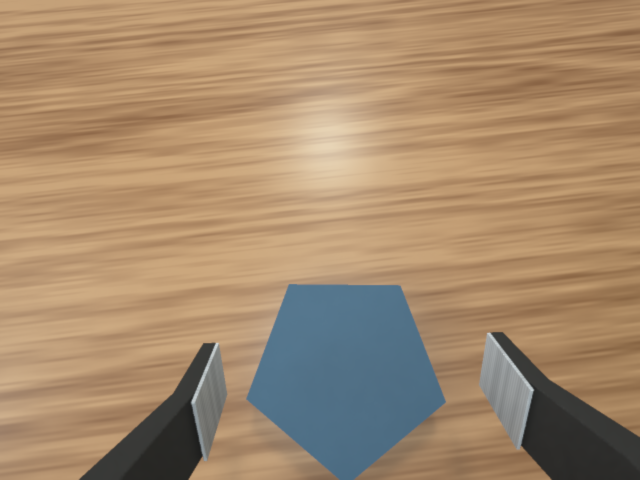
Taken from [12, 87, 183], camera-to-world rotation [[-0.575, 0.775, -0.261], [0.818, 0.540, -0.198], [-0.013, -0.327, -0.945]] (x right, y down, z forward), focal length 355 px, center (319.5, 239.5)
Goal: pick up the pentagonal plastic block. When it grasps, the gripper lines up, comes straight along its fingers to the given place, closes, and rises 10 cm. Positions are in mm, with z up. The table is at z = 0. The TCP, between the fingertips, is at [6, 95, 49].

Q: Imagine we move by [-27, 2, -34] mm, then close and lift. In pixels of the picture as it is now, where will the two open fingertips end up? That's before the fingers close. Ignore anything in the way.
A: [284, 321] and [482, 313]

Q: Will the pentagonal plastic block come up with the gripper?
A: No

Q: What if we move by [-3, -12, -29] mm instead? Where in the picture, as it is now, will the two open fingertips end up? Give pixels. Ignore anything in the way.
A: [225, 344] and [434, 337]

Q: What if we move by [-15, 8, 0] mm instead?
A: [267, 348] and [522, 338]
